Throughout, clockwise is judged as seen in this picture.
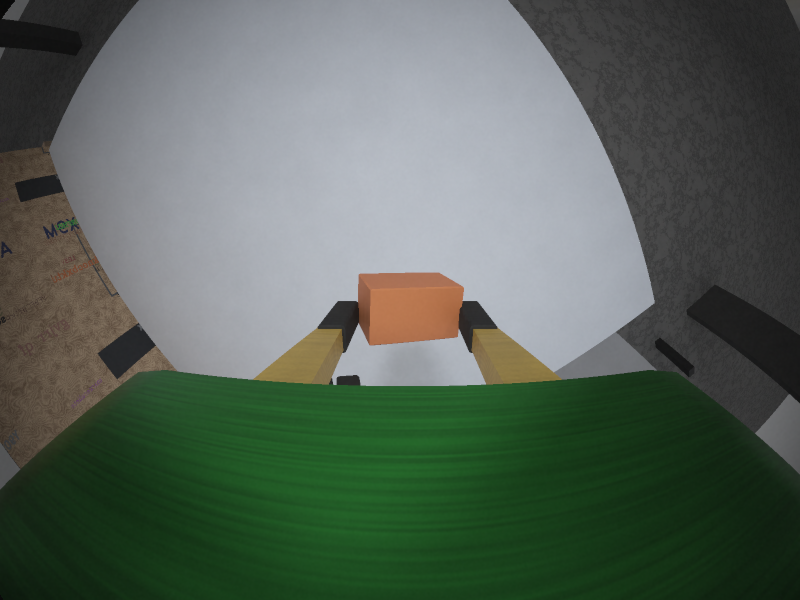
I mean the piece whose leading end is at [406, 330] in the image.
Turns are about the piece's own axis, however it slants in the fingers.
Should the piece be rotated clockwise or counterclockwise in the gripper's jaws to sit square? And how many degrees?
19 degrees clockwise
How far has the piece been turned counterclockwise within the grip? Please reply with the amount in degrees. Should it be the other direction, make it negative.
19
